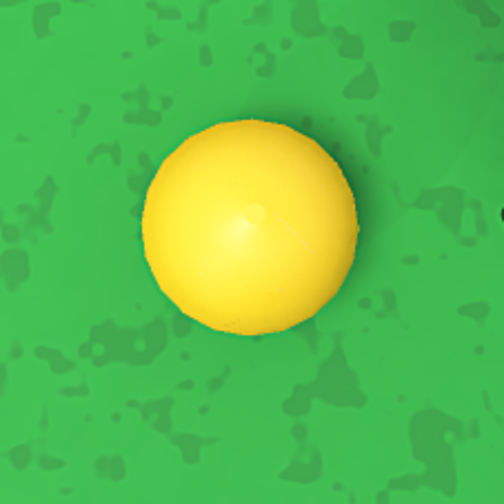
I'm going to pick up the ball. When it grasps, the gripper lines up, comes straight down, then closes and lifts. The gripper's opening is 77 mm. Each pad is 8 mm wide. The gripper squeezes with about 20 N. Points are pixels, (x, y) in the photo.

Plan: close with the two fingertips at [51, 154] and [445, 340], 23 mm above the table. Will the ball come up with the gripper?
Yes.
